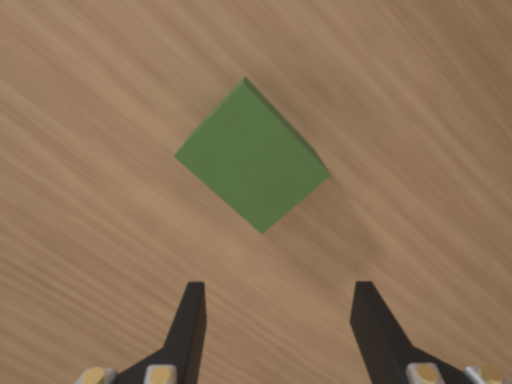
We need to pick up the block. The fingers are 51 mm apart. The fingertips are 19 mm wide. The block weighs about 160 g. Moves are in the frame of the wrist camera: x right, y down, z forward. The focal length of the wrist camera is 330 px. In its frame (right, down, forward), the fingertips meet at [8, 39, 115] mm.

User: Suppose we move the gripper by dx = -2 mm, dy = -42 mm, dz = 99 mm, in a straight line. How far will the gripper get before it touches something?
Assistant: About 78 mm
